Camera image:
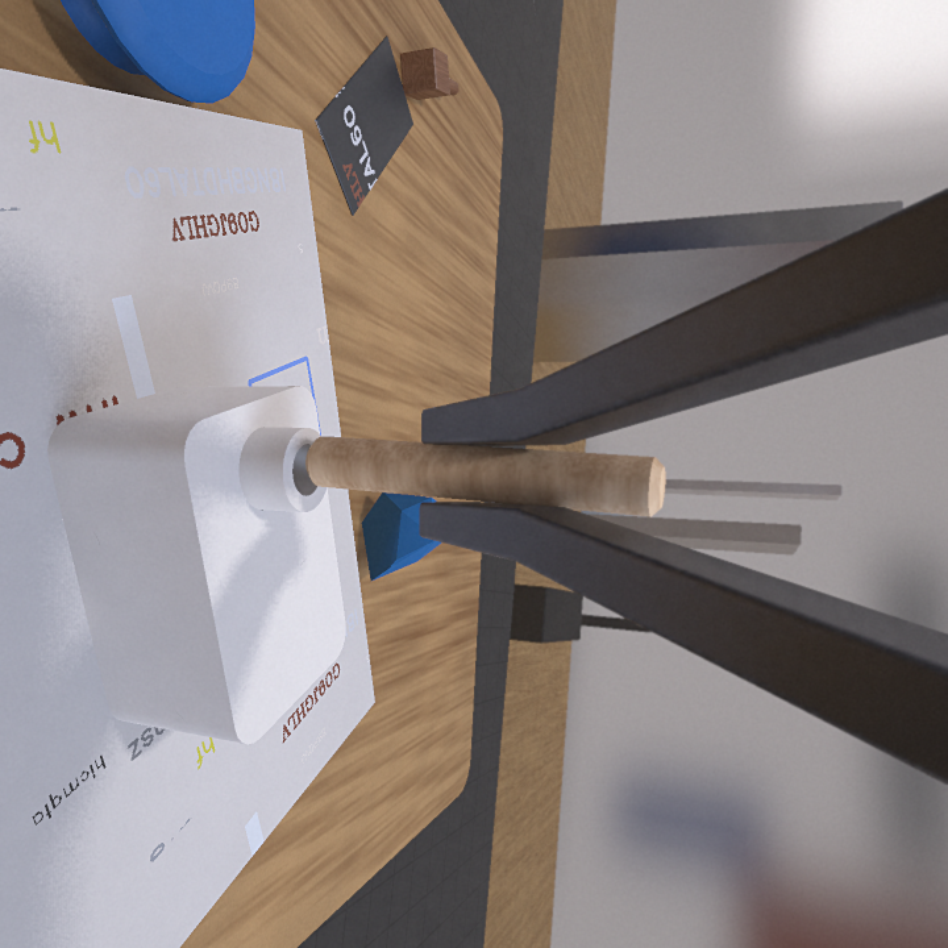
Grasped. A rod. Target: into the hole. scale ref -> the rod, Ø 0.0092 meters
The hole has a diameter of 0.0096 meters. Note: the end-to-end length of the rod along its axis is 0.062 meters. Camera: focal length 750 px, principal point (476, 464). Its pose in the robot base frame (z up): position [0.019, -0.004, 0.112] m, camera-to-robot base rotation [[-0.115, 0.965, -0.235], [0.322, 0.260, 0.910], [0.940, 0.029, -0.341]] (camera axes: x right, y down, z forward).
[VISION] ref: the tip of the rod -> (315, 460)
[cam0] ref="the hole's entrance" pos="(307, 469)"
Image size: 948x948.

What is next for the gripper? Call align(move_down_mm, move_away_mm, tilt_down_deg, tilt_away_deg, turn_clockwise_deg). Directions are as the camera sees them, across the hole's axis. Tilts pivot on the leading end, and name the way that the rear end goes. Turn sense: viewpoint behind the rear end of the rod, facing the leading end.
align(1.7, 0.5, -2, 1, 0)
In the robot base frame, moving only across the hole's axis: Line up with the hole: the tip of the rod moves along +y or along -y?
+y
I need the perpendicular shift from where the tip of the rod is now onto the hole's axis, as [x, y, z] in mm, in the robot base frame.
[1.5, 0.9, 0.0]
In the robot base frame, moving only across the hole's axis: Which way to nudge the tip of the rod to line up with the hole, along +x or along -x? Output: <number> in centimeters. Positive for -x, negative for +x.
-0.2
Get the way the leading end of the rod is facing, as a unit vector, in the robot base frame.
[-0.04, 0.01, -1.00]
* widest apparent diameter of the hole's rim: 52 px
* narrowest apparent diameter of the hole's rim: 29 px
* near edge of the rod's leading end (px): (305, 460)
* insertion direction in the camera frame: [-0.94, -0.03, 0.34]
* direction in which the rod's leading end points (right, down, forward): [-0.93, -0.07, 0.36]
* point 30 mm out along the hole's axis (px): (459, 475)
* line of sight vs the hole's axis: 57 degrees
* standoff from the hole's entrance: 0.2 cm
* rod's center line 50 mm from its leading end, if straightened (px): (587, 469)
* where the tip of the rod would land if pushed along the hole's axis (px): (306, 460)
